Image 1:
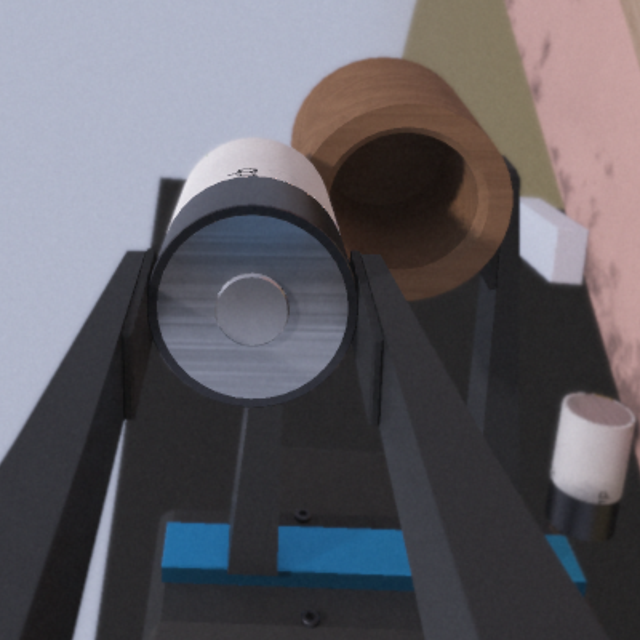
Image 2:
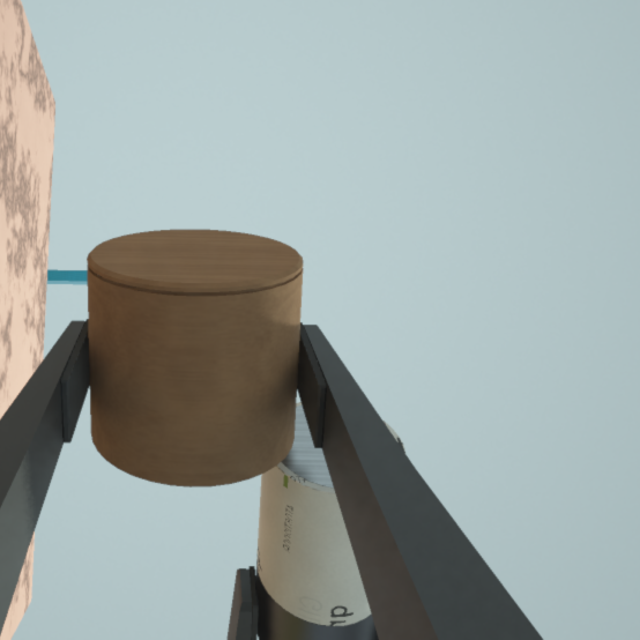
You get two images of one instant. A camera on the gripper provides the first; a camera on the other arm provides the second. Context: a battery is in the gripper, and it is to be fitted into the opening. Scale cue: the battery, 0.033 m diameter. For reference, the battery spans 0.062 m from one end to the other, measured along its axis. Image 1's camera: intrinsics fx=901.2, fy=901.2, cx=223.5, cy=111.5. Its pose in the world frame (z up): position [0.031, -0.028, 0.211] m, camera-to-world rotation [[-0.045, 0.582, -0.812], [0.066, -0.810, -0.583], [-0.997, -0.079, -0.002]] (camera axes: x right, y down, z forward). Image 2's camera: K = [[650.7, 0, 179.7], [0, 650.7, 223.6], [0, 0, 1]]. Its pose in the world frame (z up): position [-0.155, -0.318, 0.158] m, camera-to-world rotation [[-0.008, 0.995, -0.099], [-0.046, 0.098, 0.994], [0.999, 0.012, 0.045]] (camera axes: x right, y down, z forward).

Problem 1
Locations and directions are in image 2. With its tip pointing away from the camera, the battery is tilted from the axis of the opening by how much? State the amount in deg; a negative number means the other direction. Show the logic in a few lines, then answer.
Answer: Tip at (333, 441)
50 mm back along its center line: (317, 593)
If it were straight, that would be at (321, 620)
The difference has a component of 24.7 px away from the camera
At about 3.01 px/mm, that's 24.7 / 3.01 = 8.2 mm
Its back end leans asin(8.2 / 50) = 9° that way, so its tip points towards the camera
So: -9
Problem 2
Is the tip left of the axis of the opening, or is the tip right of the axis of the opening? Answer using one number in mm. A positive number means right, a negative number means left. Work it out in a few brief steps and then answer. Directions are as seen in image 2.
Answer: Tip at (333, 441), opening at (192, 425)
Gap along the axis ≈ 3.1 mm
Pushed straight in, it lands at (334, 430)
Its miss has a component of 142.1 px right
Scale that way ≈ 4.27 px/mm
Offset = 142.1 / 4.27 = 33.3 mm
So: 33.3
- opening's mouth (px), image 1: (404, 206)
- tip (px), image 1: (254, 210)
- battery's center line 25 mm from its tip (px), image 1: (253, 242)
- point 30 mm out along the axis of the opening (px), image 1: (428, 268)
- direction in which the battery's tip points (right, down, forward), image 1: [0.04, -0.14, 0.99]
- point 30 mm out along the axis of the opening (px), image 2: (190, 536)
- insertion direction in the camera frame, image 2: [0.01, -0.98, -0.21]
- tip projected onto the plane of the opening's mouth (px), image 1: (254, 204)
